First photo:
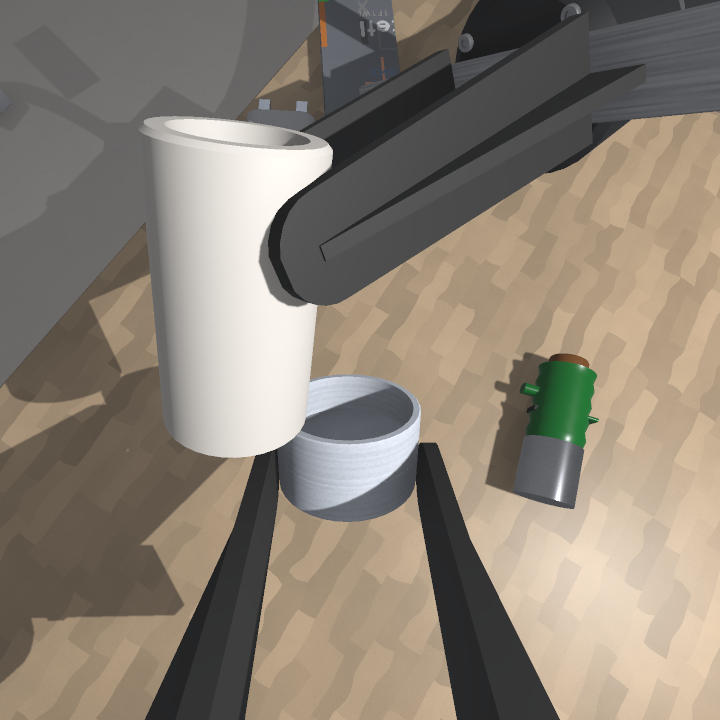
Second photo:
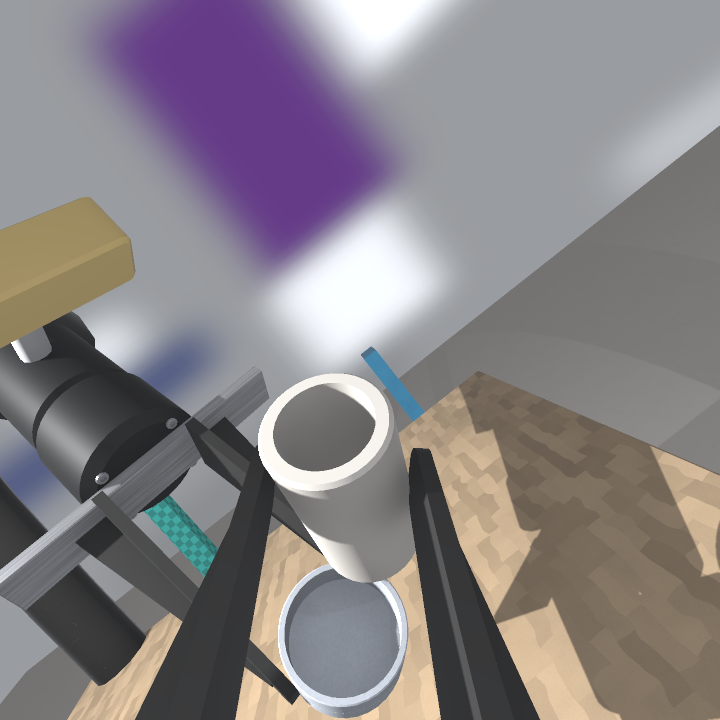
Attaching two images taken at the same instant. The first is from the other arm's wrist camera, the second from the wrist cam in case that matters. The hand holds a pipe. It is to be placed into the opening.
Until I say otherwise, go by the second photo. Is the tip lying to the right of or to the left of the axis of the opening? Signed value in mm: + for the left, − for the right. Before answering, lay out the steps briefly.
Tip at [369, 529], opening at [343, 627]
Gap along the axis ≈ 4.7 mm
Pushed straight in, it lands at [369, 535]
Its miss has a component of 31.1 px to the right
Scale that way ≈ 3.01 px/mm
Offset = 31.1 / 3.01 = 10.3 mm
=> -10.3
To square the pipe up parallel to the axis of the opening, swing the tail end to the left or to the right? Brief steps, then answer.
Tip at [369, 529]
50 mm back along its center line: [337, 454]
If it were straight, that would be at [370, 451]
The difference has a component of 32.9 px to the left
At about 3.7 px/mm, that's 32.9 / 3.7 = 8.9 mm
Its tail end leans asin(8.9 / 50) = 10° that way, so its tip points to the right
=> right
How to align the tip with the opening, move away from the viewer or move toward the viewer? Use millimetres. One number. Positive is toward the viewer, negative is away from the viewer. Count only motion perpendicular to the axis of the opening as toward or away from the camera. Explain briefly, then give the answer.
The second photo: tip at [369, 529], opening at [343, 627]
The first photo: tip at [237, 409], opening at [348, 404]
Let g be the gap along the axis, d the offset away from the second photo's camera, and s the offset to the right in the second photo
s ≈ 10.3 mm
In the second photo it looks 27.5 mm out along the axis: 0.24 g + 0.96 d - 0.12 s = 27.5
In the first photo it looks -1.5 mm out along the axis: 0.88 g - 0.32 d + 0.36 s = -1.5
Solving: g = 4.6 mm, d = 28.8 mm
=> +28.8
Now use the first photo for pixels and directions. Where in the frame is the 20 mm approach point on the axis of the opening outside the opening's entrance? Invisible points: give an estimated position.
[348, 338]
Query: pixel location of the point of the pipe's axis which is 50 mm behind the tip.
[239, 211]
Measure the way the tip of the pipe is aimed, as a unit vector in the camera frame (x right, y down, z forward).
[-0.14, 0.85, 0.51]
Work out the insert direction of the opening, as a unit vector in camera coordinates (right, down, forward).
[-0.02, 0.92, 0.40]
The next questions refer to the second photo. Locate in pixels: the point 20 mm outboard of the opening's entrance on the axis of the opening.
[340, 607]
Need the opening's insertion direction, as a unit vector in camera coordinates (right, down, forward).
[0.01, 0.68, 0.73]
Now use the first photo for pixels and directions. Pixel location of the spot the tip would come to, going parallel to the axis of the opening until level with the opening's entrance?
[238, 425]
